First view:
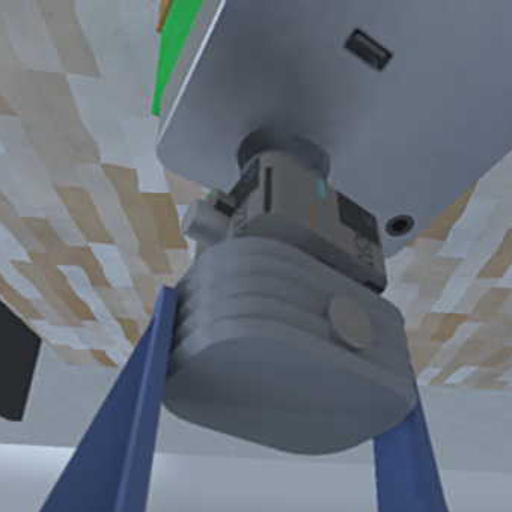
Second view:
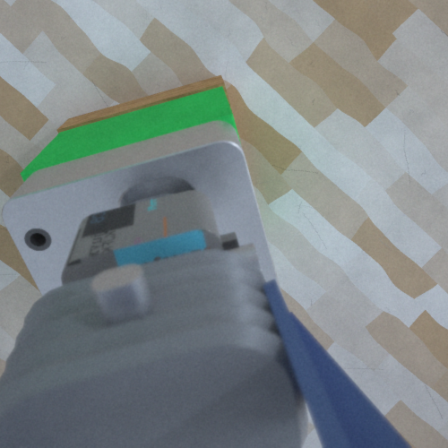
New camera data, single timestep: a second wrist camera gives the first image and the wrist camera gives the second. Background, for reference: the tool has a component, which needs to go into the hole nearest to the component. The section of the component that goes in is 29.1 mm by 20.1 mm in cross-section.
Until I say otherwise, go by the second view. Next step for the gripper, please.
Swing the component's rear end 4° left and 2° away from the camera, pivoting on its tip. Turn it 4° counterclockwise, as seen from its rear end. Then guide it straight in.
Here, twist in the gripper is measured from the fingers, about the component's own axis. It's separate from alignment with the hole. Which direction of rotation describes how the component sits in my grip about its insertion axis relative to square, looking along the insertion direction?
Clockwise
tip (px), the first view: (286, 185)
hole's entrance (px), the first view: (284, 167)
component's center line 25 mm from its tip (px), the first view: (286, 243)
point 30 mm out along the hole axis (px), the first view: (291, 235)
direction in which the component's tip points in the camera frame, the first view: [0.00, -0.83, 0.56]
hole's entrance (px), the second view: (158, 206)
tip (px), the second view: (157, 220)
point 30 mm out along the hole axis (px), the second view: (151, 256)
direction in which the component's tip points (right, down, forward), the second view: [-0.12, -0.29, 0.95]
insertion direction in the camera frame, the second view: [-0.04, -0.31, 0.95]
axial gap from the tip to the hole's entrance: 8.9 mm
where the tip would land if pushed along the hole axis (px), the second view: (158, 207)
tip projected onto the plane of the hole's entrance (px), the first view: (284, 166)
